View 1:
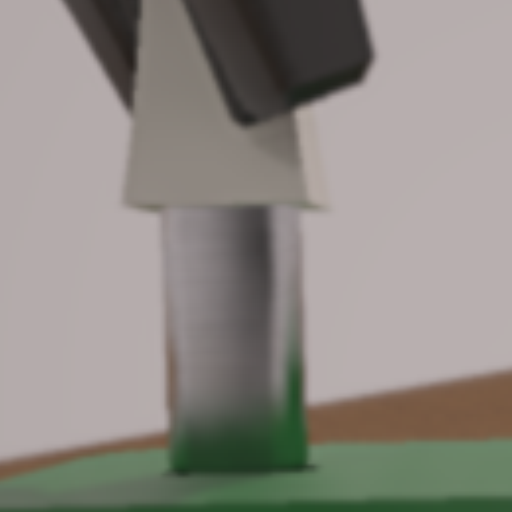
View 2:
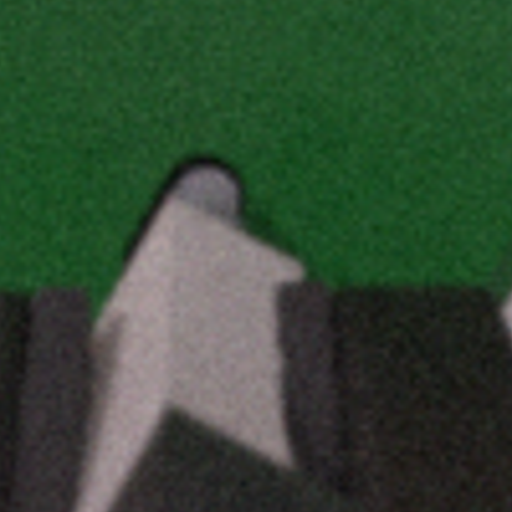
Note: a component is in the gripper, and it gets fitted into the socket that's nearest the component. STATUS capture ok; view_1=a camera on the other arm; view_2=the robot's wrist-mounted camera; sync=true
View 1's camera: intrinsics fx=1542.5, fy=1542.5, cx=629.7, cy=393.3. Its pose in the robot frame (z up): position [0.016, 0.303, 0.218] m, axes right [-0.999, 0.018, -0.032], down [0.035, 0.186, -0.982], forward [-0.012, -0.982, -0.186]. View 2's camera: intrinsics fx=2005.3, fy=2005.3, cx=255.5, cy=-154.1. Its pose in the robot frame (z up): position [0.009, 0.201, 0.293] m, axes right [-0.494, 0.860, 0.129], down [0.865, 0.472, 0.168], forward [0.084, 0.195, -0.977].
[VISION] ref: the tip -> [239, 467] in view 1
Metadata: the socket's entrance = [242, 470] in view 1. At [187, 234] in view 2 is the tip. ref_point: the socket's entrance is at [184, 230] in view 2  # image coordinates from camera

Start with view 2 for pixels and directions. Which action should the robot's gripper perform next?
It's lined up and straight, so push it straight in.
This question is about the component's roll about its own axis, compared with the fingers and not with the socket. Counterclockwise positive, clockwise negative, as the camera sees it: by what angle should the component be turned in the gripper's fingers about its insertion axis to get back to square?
30°
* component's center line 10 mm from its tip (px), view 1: [232, 271]
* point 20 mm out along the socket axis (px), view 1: [227, 76]
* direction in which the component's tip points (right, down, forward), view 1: [0.02, 1.00, 0.06]
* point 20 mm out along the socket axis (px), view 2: [174, 377]
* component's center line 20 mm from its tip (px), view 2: [181, 382]
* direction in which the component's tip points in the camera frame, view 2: [-0.02, -0.09, 1.00]
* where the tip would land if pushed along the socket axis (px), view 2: [187, 233]
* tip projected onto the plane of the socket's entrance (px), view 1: [239, 470]
